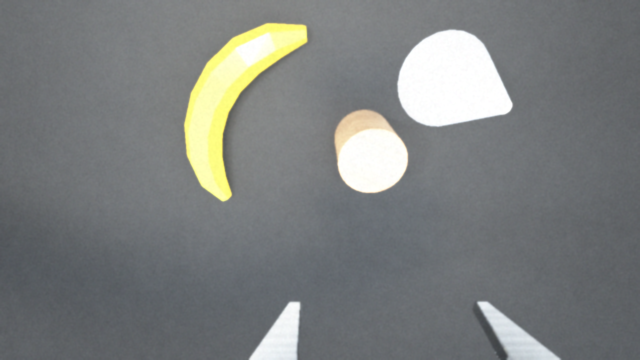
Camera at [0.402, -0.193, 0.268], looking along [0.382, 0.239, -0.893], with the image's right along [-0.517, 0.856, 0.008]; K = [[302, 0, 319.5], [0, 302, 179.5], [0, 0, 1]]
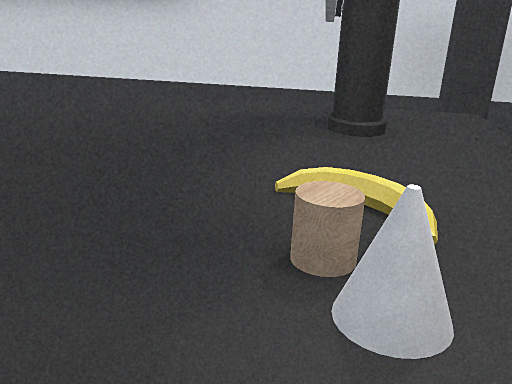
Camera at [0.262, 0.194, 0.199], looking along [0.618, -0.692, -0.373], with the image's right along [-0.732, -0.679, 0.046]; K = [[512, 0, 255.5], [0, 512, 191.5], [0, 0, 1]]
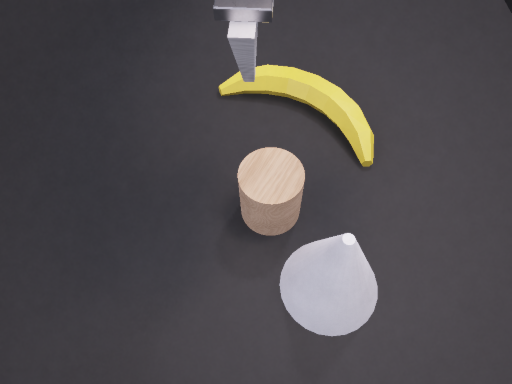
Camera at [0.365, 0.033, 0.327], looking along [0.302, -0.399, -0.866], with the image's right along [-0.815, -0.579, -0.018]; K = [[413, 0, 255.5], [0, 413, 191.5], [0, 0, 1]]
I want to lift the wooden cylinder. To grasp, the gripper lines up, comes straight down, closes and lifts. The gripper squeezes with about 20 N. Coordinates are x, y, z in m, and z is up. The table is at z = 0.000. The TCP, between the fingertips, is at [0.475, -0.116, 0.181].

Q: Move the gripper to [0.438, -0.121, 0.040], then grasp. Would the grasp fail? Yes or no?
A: Yes

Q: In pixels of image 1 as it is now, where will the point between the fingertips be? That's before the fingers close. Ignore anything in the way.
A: [373, 126]

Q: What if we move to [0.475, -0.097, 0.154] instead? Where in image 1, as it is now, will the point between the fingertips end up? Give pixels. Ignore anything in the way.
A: [406, 275]

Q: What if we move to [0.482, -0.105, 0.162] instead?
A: [389, 292]

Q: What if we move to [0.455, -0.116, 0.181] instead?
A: [419, 273]
